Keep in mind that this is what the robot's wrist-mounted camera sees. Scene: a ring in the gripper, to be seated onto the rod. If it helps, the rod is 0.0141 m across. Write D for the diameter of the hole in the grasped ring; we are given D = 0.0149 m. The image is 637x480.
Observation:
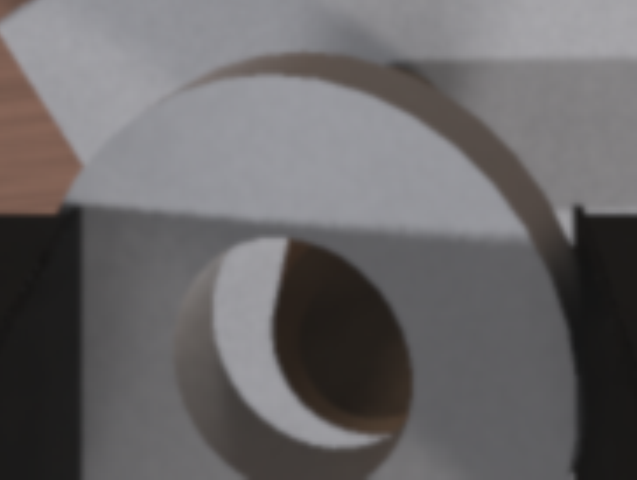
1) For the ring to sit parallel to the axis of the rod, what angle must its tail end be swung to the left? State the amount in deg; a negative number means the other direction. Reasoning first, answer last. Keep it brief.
Leading end at (324, 325)
10 mm back along its center line: (263, 399)
If it were straight, that would be at (315, 397)
The difference has a component of 52.3 px to the left
At about 17.99 px/mm, that's 52.3 / 17.99 = 2.9 mm
Its tail end leans asin(2.9 / 10) = 17° that way, so its leading end points to the right
Answer: -17
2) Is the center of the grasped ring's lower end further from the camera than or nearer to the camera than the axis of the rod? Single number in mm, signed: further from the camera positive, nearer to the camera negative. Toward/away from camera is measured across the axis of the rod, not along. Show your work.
Leading end at (324, 325), rod at (376, 340)
Gap along the axis ≈ 6.1 mm
Pushed straight on, it lands at (328, 288)
Its miss has a component of 48.8 px nearer to the camera
Scale that way ≈ 15.5 px/mm
Offset = 48.8 / 15.5 = 3.1 mm
Answer: -3.1
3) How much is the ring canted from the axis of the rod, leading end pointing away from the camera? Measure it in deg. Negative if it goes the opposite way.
-3
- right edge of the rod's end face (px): (453, 346)
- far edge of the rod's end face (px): (370, 418)
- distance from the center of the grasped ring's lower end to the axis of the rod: 4.6 mm
